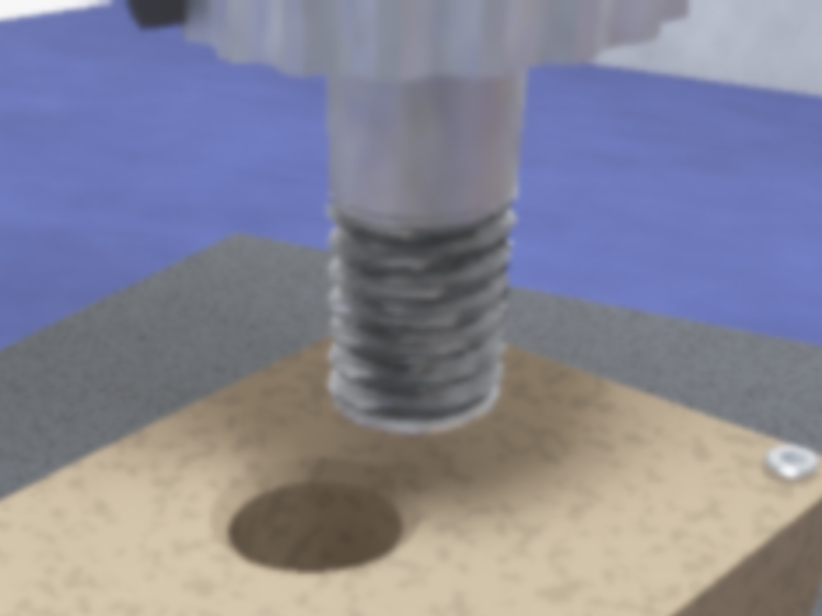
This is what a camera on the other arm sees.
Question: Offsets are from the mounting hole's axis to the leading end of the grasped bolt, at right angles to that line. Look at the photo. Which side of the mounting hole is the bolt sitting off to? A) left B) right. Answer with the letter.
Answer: B
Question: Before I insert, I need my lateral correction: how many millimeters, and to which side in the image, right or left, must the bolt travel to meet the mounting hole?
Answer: 11.4 mm, left
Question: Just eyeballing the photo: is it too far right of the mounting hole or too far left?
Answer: It's too far right.
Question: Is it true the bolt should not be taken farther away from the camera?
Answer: Yes
